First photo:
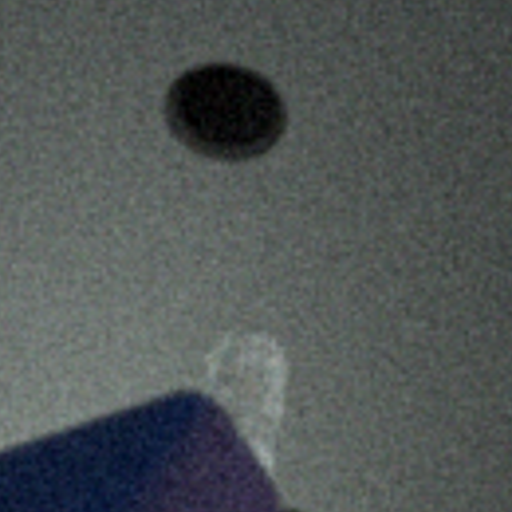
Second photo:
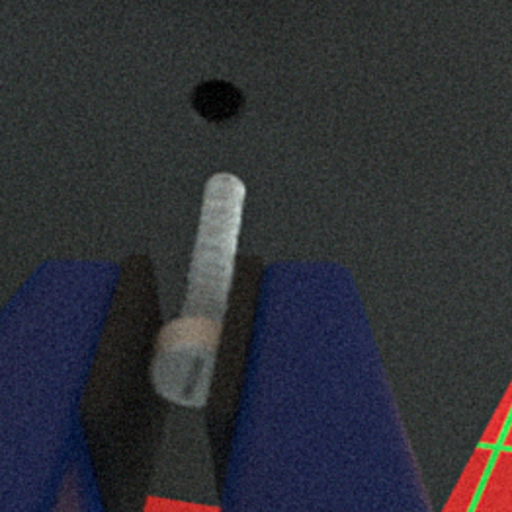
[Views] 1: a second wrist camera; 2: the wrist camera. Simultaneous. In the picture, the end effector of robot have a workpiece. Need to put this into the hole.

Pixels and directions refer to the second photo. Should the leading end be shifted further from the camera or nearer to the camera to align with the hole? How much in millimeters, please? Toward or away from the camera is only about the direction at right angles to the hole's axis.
Further, 1.8 mm

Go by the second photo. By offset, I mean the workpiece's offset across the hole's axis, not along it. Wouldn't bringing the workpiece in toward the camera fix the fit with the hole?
No

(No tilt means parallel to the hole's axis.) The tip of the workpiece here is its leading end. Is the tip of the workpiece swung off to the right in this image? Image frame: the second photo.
Yes.

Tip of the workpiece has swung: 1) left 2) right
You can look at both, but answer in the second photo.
2

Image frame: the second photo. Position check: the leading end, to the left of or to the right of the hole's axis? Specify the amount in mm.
Right, 1.0 mm

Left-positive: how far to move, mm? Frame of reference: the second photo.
1.0 mm
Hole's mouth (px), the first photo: (225, 113)
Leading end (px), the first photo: (249, 362)
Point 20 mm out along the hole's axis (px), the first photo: (184, 439)
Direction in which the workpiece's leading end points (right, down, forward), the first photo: [-0.01, -0.68, 0.73]
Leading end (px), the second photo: (225, 188)
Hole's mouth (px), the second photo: (216, 104)
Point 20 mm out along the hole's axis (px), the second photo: (209, 243)
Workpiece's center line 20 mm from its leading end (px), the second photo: (195, 361)
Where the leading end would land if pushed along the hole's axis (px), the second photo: (229, 87)
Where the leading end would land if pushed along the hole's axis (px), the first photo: (274, 122)
